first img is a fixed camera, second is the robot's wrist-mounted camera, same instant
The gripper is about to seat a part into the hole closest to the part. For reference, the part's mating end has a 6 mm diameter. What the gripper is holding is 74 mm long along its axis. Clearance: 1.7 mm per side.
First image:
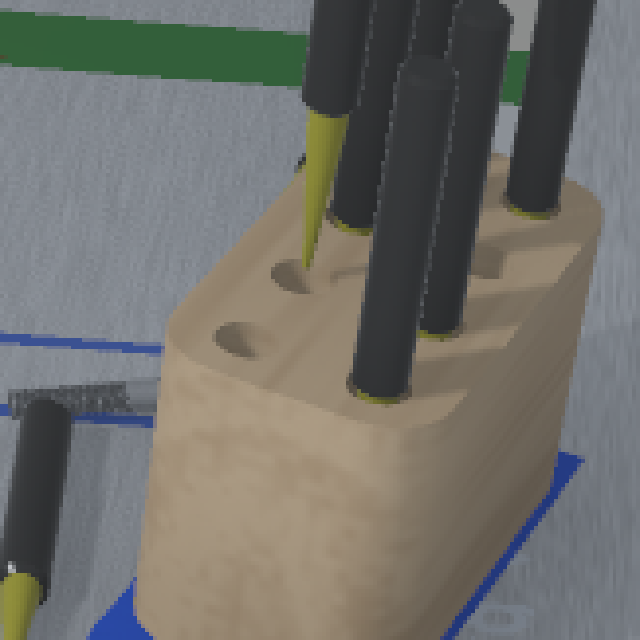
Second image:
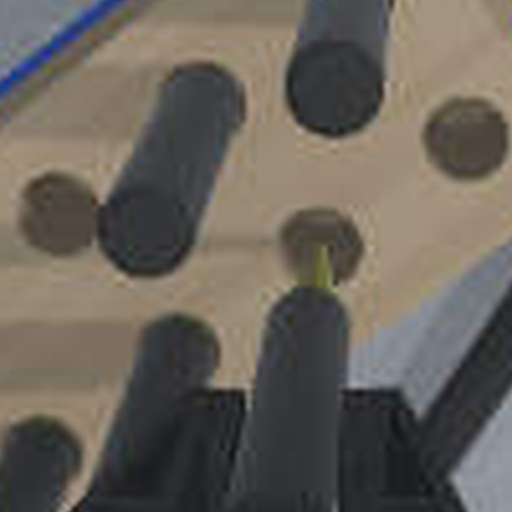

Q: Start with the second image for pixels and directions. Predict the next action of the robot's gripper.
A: It's lined up and straight, so push it straight in.
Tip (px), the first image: (306, 266)
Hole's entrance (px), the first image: (303, 277)
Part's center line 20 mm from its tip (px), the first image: (324, 141)
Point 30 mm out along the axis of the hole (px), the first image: (330, 88)
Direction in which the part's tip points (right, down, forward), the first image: [-0.17, 0.73, 0.67]
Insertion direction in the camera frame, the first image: [-0.17, 0.73, 0.67]
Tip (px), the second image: (320, 247)
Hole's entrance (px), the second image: (319, 248)
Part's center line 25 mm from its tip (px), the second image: (309, 323)
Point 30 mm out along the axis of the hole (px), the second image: (305, 340)
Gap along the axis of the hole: 2.2 mm
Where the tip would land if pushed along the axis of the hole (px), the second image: (321, 242)
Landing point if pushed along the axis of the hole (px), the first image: (304, 280)
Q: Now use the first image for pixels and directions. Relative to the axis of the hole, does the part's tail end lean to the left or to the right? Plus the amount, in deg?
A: 0°
